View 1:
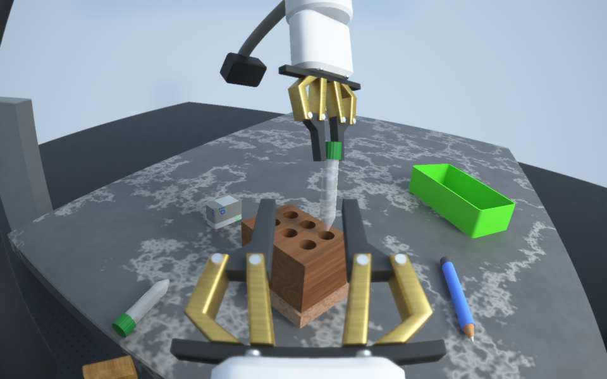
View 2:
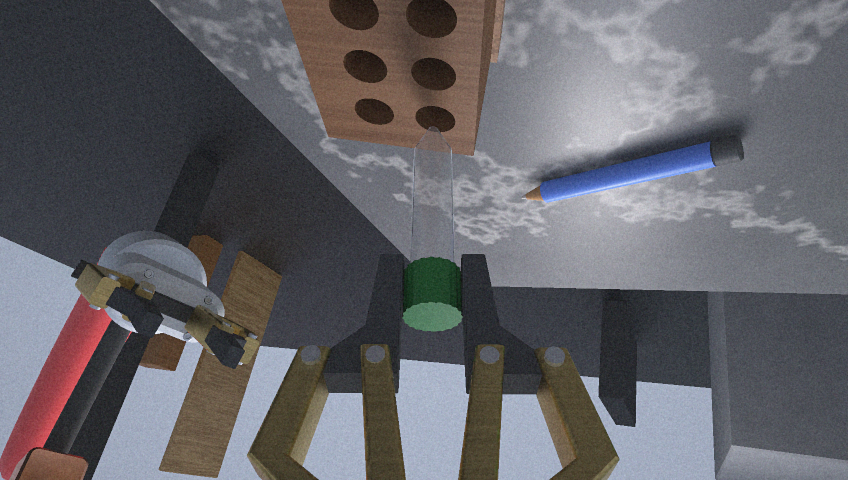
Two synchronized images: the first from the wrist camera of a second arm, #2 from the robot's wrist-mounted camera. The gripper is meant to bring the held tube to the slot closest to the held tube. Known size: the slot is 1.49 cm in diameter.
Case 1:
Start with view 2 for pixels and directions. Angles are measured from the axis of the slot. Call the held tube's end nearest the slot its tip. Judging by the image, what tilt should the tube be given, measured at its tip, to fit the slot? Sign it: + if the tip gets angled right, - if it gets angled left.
8.2°
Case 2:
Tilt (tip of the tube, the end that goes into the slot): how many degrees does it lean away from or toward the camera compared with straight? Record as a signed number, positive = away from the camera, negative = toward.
13.7°
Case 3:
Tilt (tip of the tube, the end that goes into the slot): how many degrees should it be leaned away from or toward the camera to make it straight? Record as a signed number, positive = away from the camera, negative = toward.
-13.7°
